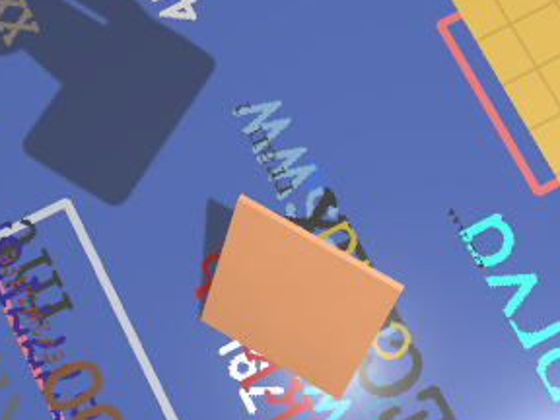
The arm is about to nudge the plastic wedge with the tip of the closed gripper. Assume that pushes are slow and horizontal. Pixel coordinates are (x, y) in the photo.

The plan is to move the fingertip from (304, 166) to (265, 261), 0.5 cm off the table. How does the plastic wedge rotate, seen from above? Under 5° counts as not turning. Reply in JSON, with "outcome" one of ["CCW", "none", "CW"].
{"outcome": "CCW"}
